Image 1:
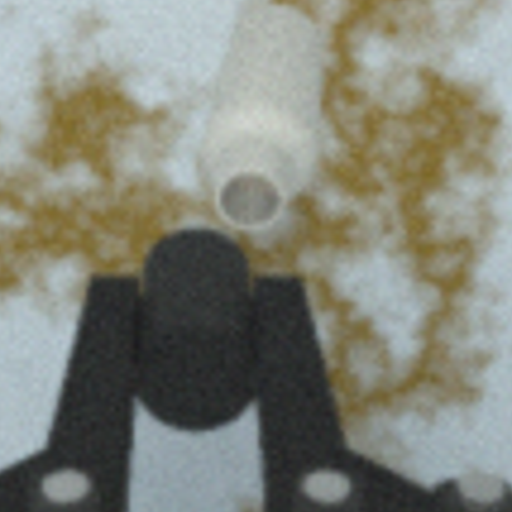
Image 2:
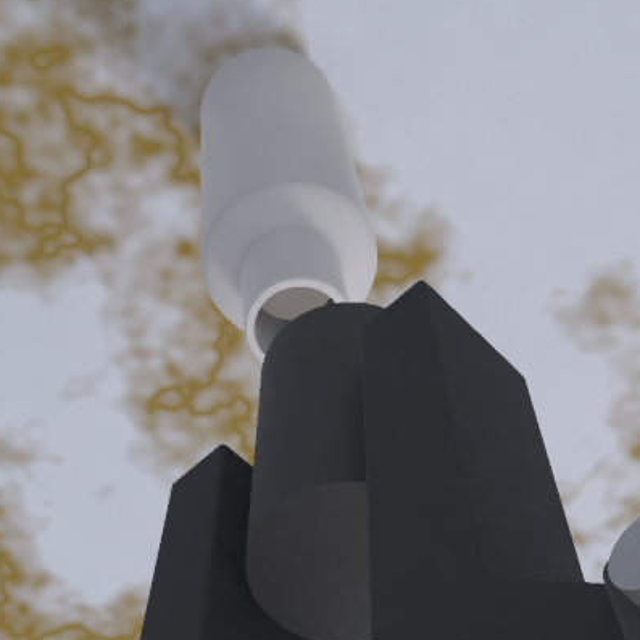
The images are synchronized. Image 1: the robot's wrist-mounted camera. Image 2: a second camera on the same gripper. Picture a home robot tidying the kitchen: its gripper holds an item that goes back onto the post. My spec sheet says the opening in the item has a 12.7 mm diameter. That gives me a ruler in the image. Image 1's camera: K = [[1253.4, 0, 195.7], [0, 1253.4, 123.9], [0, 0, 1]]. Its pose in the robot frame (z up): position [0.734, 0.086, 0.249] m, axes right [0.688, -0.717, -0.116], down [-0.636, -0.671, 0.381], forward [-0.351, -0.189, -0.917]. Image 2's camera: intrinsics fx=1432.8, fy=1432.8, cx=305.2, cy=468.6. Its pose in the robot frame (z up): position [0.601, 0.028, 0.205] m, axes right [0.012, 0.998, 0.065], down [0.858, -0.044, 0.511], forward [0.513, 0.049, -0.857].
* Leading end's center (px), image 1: (196, 274)
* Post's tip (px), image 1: (249, 200)
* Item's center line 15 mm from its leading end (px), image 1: (196, 331)
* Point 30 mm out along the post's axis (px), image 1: (232, 297)
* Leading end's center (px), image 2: (349, 378)
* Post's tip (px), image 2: (299, 328)
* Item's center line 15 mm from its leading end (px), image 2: (350, 478)
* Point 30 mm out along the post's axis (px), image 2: (320, 480)
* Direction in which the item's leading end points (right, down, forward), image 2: [0.02, -0.58, 0.81]
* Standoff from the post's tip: 21.7 mm
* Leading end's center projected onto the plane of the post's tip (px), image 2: (329, 279)
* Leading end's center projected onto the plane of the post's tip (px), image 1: (212, 207)

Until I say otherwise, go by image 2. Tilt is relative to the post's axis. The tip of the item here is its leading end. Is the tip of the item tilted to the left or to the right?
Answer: The tip is tilted to the right.

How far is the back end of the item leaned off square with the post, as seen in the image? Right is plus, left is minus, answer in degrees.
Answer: -5°

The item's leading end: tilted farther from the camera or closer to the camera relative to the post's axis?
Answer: Closer

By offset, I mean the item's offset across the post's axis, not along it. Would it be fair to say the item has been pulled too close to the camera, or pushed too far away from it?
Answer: pulled

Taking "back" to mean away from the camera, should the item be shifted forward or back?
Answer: back

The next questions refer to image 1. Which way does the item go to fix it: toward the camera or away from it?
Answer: Toward the camera, 2.6 mm.
